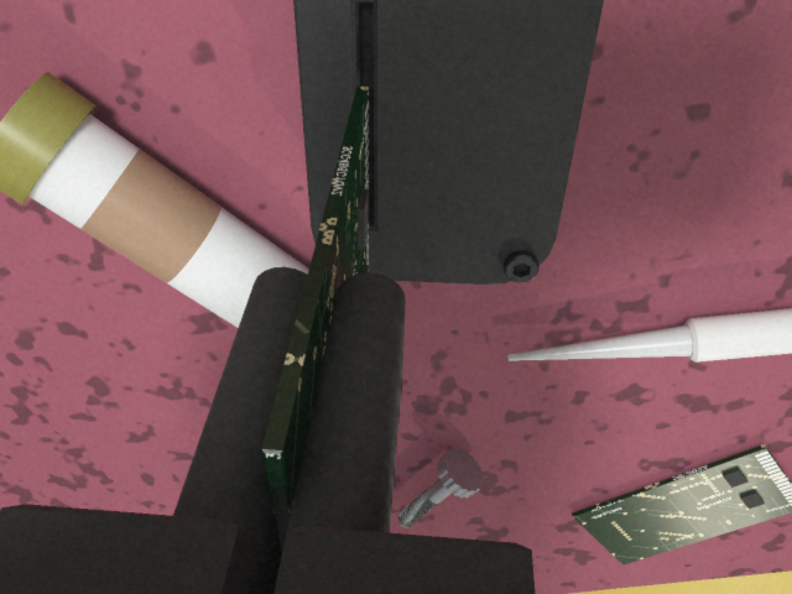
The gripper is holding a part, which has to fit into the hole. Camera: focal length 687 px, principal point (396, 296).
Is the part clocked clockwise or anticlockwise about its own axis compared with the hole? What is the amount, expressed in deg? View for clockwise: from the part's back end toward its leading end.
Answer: 1 deg clockwise
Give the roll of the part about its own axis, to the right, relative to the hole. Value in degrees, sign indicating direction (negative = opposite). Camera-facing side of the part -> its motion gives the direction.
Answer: +1
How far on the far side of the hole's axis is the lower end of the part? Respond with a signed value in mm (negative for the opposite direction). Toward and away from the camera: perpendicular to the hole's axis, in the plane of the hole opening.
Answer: +10
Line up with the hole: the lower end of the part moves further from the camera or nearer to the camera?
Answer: nearer
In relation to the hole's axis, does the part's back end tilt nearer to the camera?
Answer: no
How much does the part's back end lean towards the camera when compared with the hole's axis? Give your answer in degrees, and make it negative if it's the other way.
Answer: -2
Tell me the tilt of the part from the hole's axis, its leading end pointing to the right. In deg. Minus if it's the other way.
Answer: +1
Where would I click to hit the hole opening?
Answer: (365, 128)
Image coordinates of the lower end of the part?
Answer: (363, 192)
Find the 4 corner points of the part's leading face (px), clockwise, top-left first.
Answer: (357, 85), (368, 86), (368, 278), (359, 278)
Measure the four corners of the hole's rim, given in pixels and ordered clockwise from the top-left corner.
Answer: (354, 3), (372, 3), (374, 228), (359, 227)
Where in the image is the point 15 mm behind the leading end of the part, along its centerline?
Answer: (352, 249)
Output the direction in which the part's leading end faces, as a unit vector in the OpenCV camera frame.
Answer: [0.07, -0.67, 0.74]
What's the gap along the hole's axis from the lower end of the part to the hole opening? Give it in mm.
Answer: 3 mm
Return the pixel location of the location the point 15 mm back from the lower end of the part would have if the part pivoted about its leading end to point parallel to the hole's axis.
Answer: (355, 246)
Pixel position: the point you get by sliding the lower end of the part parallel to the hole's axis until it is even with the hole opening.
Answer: (364, 183)
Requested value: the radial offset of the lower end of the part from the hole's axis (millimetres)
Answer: 10
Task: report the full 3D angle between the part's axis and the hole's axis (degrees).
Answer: 2
